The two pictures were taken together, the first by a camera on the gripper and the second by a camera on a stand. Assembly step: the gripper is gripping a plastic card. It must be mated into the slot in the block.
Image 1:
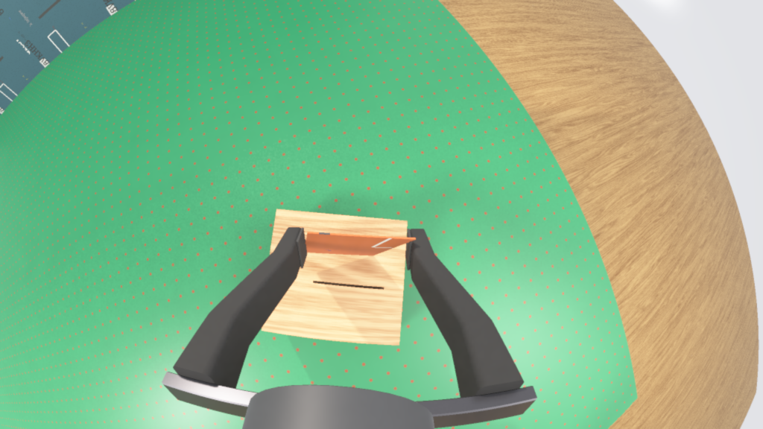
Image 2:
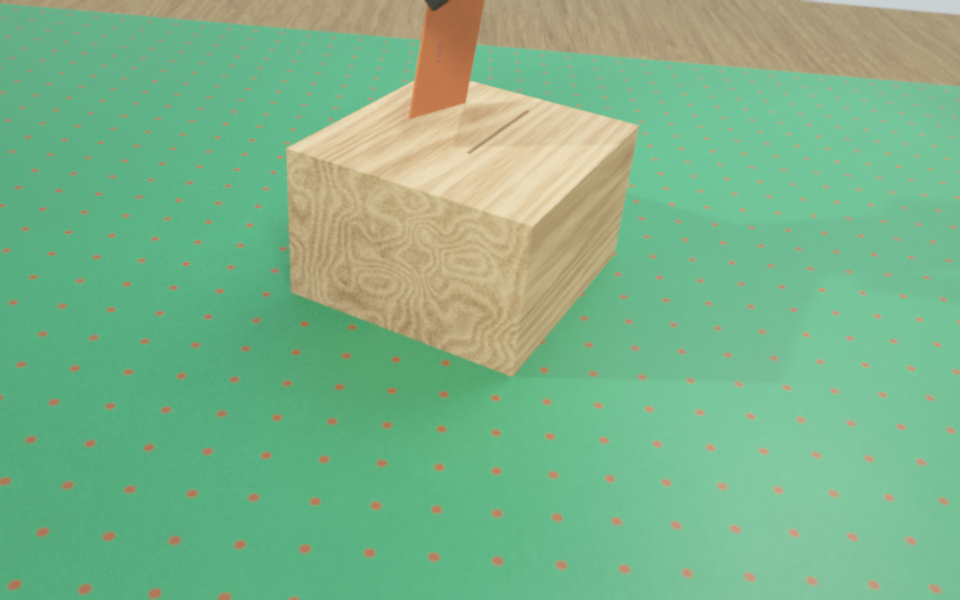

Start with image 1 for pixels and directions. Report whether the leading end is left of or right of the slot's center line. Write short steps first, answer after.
Leading end at x=338, y=253, slot at x=348, y=285
Gap along the axis ≈ 5.5 mm
Pushed straight in, it lands at x=339, y=254
Its miss has a component of 9.6 px left
Scale that way ≈ 1.29 px/mm
Offset = 9.6 / 1.29 = 7.4 mm
=> left
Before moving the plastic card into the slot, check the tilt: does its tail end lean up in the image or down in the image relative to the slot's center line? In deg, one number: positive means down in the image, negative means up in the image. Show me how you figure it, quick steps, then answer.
Leading end at x=338, y=253
50 mm back along its center line: x=350, y=245
If it were straight, that would be at x=333, y=242
The difference has a component of 2.5 px down in the image
At about 1.65 px/mm, that's 2.5 / 1.65 = 1.5 mm
Its tail end leans asin(1.5 / 50) = 2° that way, so its leading end points up in the image
=> 2
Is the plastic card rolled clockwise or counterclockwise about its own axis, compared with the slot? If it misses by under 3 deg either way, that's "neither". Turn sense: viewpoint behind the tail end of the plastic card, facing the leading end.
counterclockwise
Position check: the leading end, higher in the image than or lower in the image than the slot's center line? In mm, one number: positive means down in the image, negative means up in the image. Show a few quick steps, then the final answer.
Leading end at x=338, y=253, slot at x=348, y=285
Gap along the axis ≈ 5.5 mm
Pushed straight in, it lands at x=339, y=254
Its miss has a component of 30.5 px up in the image
Scale that way ≈ 1.28 px/mm
Offset = 30.5 / 1.28 = 23.8 mm
=> -23.8
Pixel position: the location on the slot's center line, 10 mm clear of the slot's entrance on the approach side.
x=347, y=285
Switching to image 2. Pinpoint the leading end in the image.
x=438, y=110
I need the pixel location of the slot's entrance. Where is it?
x=499, y=130
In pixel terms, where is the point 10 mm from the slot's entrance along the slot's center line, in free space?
x=502, y=107
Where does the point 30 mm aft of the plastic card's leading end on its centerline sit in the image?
x=452, y=33
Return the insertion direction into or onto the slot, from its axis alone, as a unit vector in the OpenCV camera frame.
[-0.08, 0.83, 0.55]
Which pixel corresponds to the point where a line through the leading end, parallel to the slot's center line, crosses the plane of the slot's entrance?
x=438, y=123
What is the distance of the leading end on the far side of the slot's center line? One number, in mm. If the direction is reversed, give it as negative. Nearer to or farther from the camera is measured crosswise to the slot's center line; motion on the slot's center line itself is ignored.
1.9
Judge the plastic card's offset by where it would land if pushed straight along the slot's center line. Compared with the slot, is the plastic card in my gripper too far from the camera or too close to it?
It's too far from the camera.
